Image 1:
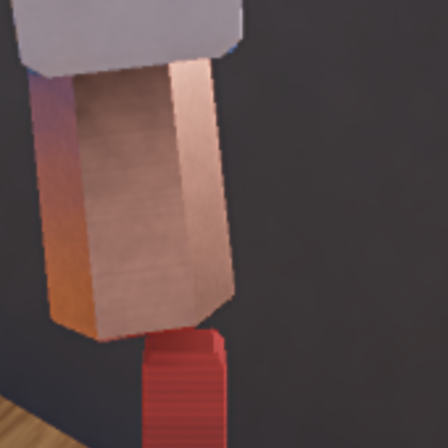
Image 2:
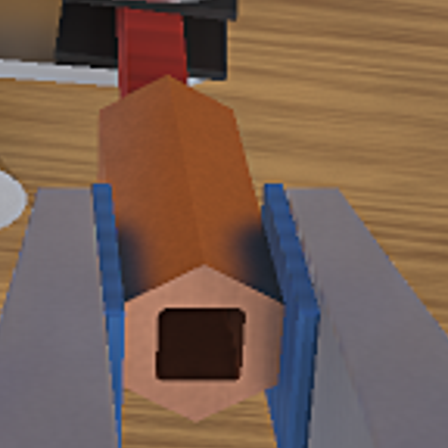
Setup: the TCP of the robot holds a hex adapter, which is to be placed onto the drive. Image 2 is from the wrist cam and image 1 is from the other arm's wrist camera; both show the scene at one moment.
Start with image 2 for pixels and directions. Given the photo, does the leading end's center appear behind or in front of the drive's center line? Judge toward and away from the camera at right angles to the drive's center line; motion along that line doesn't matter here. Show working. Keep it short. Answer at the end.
Image 2: leading end at (164, 142), drive at (157, 156)
Image 1: leading end at (144, 310), drive at (184, 340)
Let g be the gap along the axis, d the offset away from image 2's camera, and s the offset to the right in image 2
s ≈ 0.8 mm
In image 2 it looks -1.3 mm out along the axis: 0.56 g + 0.83 d = -1.3
In image 1 it looks 2.2 mm out along the axis: 0.94 g + 0.06 d + 0.34 s = 2.2
Solving: g = 2.2 mm, d = -3.1 mm
Answer: In front

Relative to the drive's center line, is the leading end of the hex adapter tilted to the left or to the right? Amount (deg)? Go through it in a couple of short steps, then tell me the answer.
Leading end at (164, 142)
30 mm back along its center line: (195, 317)
If it were straight, that would be at (178, 348)
The difference has a component of 18.4 px to the right
At about 12.52 px/mm, that's 18.4 / 12.52 = 1.5 mm
Its back end leans asin(1.5 / 30) = 3° that way, so its leading end points to the left
Answer: Left, 3°

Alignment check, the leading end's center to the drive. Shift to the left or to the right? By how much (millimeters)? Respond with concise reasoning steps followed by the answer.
Leading end at (164, 142), drive at (157, 156)
Gap along the axis ≈ 2.3 mm
Pushed straight on, it lands at (163, 129)
Its miss has a component of 7.8 px to the right
Scale that way ≈ 10.35 px/mm
Offset = 7.8 / 10.35 = 0.8 mm
Answer: Left, 0.8 mm

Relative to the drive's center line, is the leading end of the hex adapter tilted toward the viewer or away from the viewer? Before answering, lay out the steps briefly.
Leading end at (164, 142)
30 mm back along its center line: (195, 317)
If it were straight, that would be at (178, 348)
The difference has a component of 29.3 px toward the viewer
At about 9.66 px/mm, that's 29.3 / 9.66 = 3.0 mm
Its back end leans asin(3.0 / 30) = 6° that way, so its leading end points away from the viewer
Answer: Away

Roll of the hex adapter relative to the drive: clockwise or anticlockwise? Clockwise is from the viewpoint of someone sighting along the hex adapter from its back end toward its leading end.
Anticlockwise
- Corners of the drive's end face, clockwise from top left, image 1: (152, 328), (216, 328), (218, 353), (150, 353)
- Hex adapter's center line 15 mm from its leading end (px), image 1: (124, 118)
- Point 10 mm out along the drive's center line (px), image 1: (184, 210)
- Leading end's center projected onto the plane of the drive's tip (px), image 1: (144, 339)

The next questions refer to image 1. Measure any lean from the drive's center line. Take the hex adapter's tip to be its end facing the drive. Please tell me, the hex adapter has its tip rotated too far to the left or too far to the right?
Too far to the right.

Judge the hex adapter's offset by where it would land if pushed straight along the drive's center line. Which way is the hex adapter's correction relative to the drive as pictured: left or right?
Right

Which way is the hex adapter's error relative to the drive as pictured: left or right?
Left
